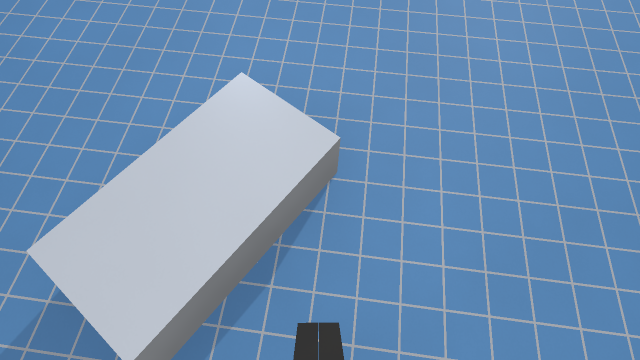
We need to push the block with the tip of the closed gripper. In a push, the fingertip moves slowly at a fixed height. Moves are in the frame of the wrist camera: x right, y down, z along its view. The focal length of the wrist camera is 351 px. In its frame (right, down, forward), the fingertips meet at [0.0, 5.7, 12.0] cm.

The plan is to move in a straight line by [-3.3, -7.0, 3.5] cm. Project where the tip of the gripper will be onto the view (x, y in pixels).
[243, 149]

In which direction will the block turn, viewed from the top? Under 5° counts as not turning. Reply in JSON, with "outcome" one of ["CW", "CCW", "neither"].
{"outcome": "CCW"}
